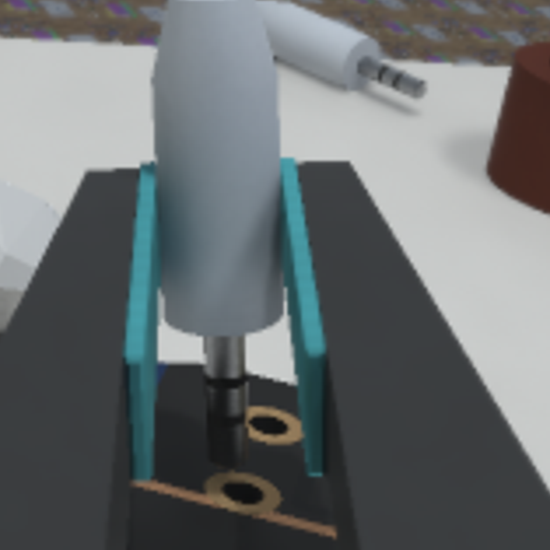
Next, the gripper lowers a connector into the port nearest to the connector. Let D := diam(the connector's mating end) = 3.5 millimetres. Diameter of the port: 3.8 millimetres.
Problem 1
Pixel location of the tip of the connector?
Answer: (228, 461)
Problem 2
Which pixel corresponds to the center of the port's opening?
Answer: (242, 493)
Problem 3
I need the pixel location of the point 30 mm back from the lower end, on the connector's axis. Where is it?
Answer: (216, 129)
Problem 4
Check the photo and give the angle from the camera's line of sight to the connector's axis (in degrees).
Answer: 63°
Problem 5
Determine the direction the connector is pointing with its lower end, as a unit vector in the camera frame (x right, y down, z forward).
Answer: [0.04, 0.92, 0.38]
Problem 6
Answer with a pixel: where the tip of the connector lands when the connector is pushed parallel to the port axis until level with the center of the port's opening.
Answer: (224, 482)
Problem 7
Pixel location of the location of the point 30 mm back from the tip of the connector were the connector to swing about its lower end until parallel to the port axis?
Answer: (294, 139)
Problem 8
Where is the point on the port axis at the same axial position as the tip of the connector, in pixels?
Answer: (247, 472)
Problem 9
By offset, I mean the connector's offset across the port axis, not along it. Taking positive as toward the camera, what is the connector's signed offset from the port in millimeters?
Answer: -1.2 mm
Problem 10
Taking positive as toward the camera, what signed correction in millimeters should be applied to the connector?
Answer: +1.2 mm
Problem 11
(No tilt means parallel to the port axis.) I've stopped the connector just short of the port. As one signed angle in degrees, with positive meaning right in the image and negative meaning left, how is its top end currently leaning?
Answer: -12°
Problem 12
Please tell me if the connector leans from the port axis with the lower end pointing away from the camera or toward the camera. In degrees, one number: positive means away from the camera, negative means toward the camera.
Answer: -1
